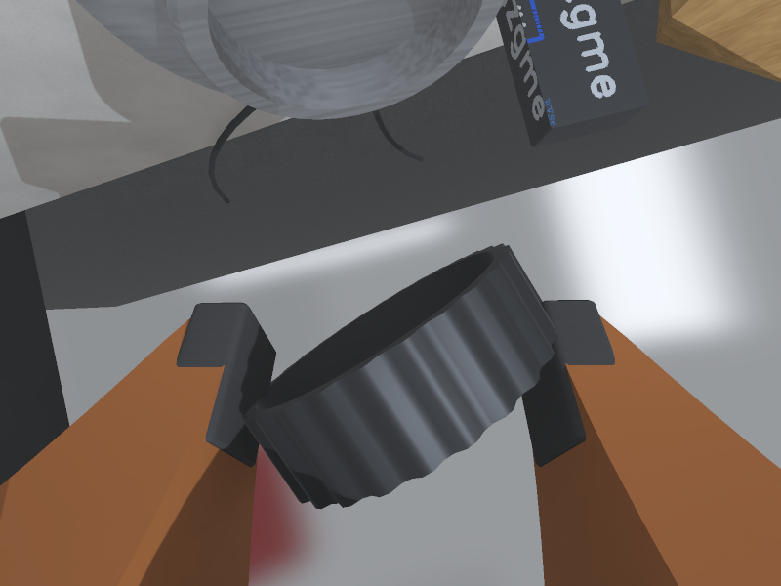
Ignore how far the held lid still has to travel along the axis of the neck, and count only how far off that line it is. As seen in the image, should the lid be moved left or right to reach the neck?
Right
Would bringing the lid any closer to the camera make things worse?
No
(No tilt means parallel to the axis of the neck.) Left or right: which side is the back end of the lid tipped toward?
Right
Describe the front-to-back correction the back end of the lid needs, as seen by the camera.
Leaning toward the camera
